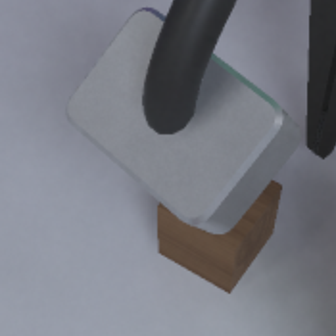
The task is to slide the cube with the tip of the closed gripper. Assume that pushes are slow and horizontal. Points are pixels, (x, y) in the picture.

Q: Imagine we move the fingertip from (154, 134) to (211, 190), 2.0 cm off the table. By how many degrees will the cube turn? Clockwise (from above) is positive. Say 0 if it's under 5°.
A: 18
